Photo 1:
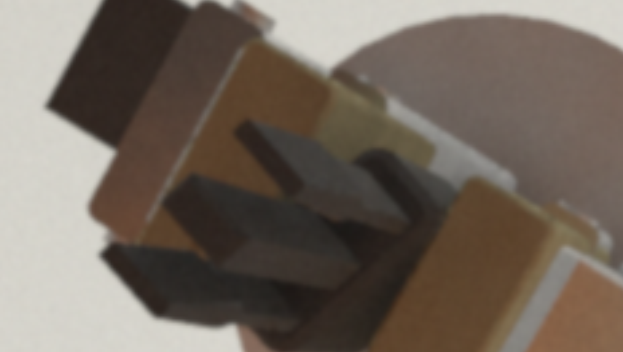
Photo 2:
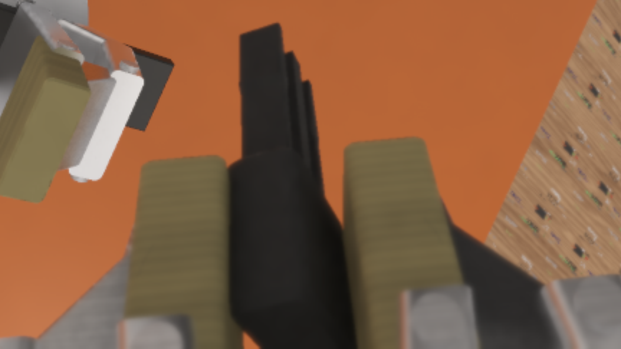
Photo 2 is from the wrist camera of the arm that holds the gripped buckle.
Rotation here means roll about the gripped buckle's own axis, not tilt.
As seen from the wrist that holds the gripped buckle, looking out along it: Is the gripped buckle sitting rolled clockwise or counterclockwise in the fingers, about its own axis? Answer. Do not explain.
counterclockwise
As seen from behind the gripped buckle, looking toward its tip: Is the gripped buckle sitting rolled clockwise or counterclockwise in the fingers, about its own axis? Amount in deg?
18 degrees counterclockwise
